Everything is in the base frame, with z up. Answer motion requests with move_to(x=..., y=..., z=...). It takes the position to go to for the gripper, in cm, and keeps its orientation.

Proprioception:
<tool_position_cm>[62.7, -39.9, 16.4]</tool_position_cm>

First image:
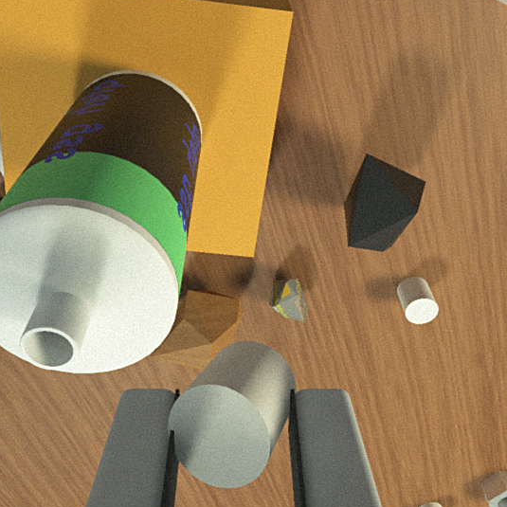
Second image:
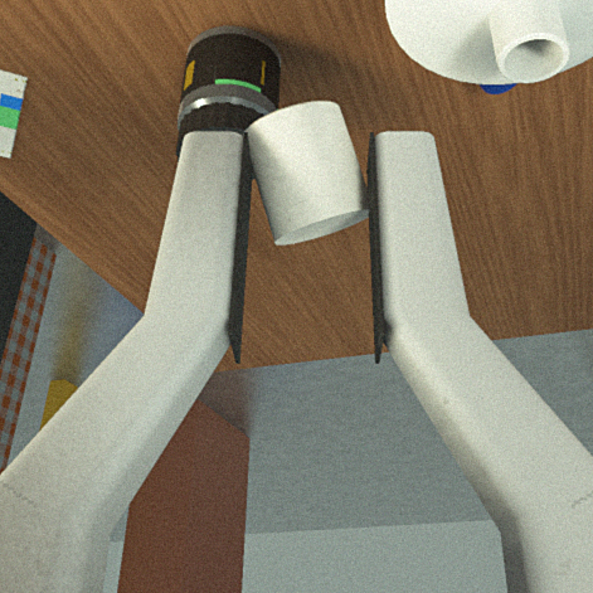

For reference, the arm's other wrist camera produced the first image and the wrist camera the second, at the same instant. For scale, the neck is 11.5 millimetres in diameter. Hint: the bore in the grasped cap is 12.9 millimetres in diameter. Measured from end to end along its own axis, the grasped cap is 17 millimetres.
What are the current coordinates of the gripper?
[62.7, -39.9, 16.4]
